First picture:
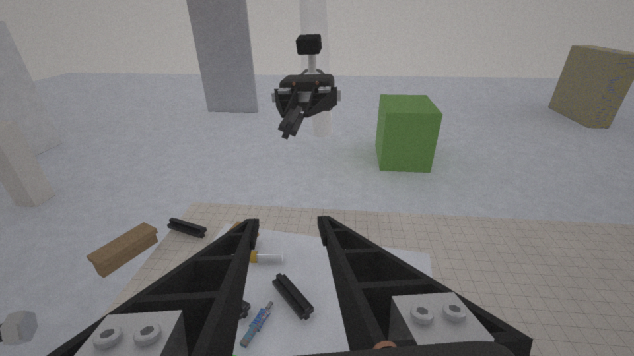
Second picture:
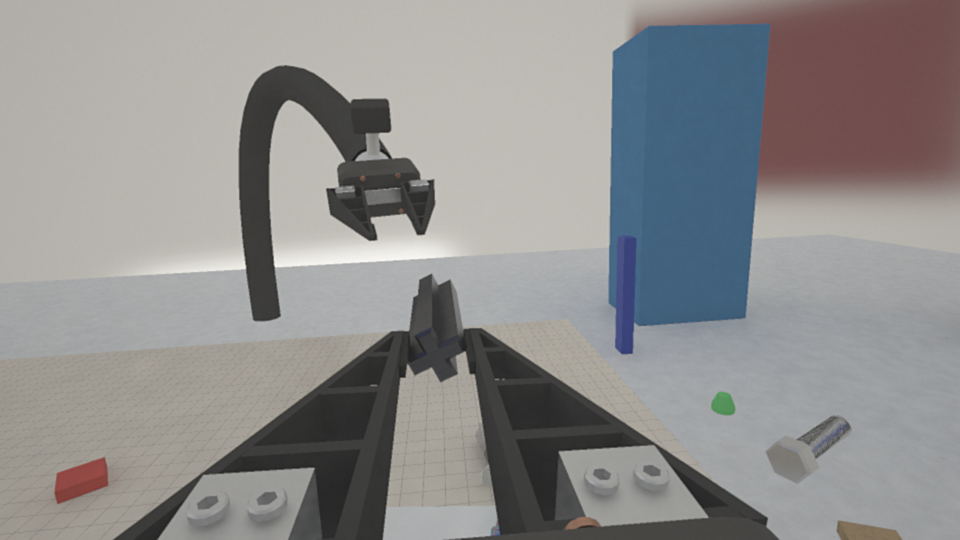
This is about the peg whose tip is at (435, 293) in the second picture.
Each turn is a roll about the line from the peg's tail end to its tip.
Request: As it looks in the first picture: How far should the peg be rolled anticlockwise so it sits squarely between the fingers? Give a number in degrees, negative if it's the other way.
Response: +25.3
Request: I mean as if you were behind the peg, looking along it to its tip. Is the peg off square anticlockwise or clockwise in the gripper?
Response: anticlockwise
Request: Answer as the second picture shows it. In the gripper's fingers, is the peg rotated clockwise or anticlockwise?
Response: anticlockwise
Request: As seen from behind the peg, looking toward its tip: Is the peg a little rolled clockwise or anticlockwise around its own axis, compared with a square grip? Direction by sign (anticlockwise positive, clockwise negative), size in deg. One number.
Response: +25.3
